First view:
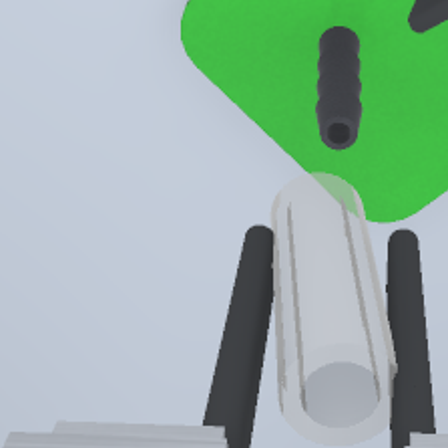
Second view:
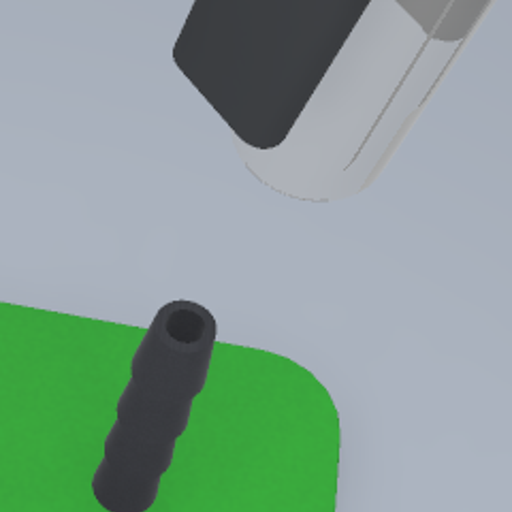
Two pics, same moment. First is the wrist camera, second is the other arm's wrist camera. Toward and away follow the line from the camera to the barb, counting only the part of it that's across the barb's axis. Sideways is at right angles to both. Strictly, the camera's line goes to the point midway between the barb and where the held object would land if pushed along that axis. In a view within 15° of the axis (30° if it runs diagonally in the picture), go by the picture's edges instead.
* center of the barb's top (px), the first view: [338, 133]
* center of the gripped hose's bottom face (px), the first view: [317, 214]
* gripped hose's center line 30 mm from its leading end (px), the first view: [335, 353]
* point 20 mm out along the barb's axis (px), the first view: [338, 210]
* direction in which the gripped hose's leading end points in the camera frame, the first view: [-0.06, -0.44, 0.90]
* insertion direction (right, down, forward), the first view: [0.02, -0.54, 0.84]
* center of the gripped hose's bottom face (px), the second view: [309, 132]
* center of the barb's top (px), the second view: [185, 326]
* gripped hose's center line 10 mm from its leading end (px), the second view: [360, 40]
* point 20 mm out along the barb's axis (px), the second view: [244, 169]
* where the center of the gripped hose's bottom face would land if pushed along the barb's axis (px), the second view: [225, 329]
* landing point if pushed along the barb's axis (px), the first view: [320, 119]
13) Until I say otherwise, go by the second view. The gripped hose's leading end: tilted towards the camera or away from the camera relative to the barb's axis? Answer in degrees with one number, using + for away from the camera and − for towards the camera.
7
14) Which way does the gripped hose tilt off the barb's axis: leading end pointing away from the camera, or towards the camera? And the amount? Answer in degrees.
away, 7°
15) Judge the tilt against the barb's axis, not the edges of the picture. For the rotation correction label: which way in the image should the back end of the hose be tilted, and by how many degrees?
Left, 3°
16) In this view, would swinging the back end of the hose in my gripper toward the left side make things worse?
No
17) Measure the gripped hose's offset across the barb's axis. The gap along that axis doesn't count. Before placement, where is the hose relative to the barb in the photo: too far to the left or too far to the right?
It's too far to the right.
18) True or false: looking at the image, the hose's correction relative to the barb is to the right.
False
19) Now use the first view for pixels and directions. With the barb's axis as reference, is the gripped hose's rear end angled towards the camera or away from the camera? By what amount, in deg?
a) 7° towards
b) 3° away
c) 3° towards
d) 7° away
a
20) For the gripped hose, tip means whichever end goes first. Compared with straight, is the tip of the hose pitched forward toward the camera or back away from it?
The tip is pitched back away from the camera.
